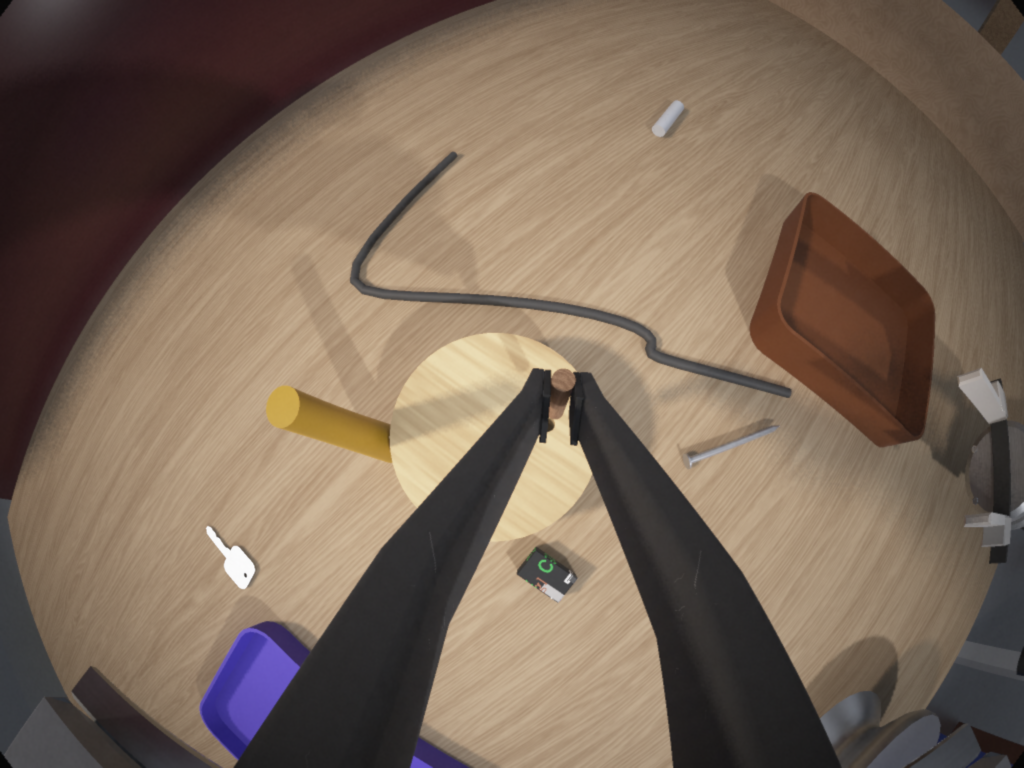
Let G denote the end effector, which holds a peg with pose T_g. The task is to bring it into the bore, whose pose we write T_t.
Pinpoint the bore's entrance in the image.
[547, 424]
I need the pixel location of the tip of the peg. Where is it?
[555, 411]
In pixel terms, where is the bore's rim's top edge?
[547, 416]
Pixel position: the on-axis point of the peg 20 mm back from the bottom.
[558, 400]
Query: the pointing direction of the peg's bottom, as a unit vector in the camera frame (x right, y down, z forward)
[0.06, 0.26, 0.97]
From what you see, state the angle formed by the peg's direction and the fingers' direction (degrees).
36
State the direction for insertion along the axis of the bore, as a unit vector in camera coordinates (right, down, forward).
[0.06, 0.26, 0.97]
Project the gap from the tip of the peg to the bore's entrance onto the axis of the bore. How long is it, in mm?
Can't tell exactly when looking along the axis: roughly 16 to 35 mm. A look from the side would help.
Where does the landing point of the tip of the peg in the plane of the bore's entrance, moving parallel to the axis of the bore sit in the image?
[552, 421]
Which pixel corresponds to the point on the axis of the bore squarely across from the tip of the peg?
[549, 414]
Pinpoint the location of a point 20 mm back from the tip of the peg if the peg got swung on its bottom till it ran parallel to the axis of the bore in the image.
[558, 400]
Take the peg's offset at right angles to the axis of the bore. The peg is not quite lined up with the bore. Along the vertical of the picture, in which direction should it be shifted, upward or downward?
Downward
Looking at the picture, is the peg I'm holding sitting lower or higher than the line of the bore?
higher
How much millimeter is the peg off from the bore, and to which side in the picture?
2.5 mm to the right
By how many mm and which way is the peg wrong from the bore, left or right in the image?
2.5 mm right
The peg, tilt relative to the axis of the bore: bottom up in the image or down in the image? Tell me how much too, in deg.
0 degrees
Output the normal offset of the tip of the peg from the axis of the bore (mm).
2.8
